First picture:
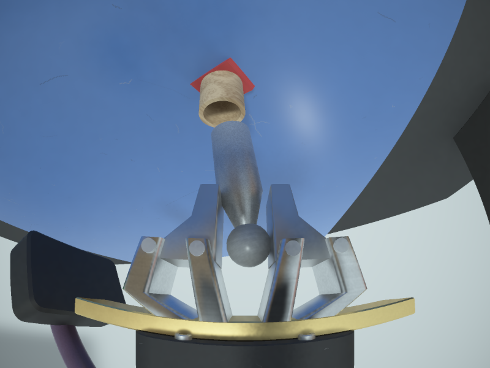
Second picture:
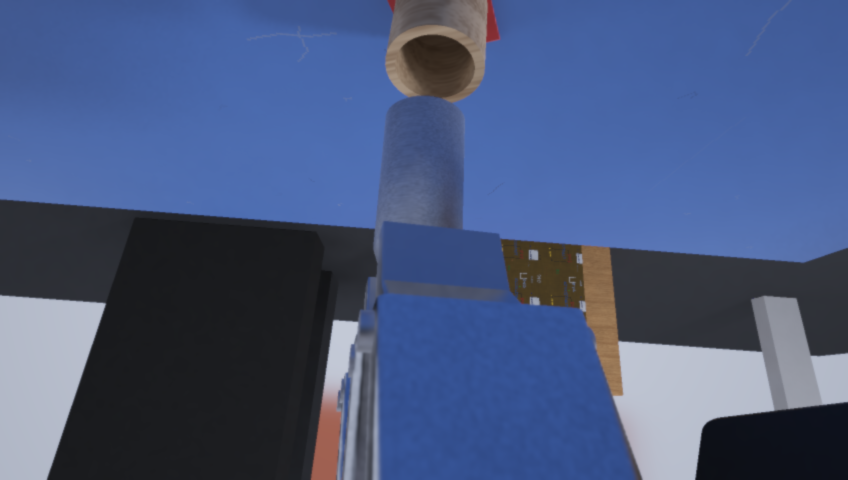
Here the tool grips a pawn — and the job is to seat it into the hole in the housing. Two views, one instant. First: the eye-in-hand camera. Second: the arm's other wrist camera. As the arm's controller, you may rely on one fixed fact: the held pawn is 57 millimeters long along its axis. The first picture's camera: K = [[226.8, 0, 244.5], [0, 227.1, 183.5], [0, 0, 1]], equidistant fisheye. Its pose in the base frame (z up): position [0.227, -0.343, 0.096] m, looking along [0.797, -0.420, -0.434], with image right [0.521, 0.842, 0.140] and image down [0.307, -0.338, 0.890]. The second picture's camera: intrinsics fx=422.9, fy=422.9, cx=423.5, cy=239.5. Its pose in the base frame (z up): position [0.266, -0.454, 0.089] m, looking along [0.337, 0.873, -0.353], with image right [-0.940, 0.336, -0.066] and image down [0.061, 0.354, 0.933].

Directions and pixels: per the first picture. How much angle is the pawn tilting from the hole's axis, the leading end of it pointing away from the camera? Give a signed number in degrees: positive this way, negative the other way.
3.7

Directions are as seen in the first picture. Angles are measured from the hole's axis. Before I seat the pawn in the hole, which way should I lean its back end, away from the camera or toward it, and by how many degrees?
Away from the camera, by 3.7 degrees.

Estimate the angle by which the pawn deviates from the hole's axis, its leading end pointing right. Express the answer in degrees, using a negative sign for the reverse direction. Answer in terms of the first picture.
-4.6

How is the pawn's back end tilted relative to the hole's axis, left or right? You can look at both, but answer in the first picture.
Right

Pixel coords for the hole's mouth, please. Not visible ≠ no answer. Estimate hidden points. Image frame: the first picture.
[222, 113]

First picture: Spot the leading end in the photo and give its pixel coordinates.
[230, 133]

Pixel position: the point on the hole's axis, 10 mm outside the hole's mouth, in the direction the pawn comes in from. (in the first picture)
[222, 130]

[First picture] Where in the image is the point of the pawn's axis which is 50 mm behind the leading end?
[248, 245]

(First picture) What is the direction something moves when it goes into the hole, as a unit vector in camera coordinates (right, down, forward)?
[-0.07, -0.91, 0.40]

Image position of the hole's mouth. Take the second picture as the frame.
[434, 68]

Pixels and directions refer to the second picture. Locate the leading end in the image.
[425, 119]

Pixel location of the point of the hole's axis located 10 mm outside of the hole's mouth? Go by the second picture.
[430, 103]

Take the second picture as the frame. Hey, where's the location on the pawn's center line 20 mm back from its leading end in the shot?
[420, 203]

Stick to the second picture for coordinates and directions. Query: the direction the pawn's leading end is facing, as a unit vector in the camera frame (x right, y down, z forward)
[0.05, -0.94, 0.33]

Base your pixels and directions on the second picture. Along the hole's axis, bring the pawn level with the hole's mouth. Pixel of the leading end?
[429, 79]

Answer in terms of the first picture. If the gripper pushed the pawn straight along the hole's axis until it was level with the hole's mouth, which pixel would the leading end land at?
[229, 113]

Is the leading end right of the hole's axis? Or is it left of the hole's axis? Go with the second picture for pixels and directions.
Left

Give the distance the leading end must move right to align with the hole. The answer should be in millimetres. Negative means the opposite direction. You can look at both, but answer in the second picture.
0.8
